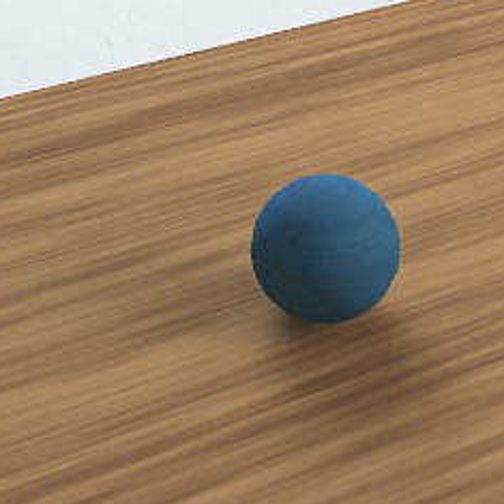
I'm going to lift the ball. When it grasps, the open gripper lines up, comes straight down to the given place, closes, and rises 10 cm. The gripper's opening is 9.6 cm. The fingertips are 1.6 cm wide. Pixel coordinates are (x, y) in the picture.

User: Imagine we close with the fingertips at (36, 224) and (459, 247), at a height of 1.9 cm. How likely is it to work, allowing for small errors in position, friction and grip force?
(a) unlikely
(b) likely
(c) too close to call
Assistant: b
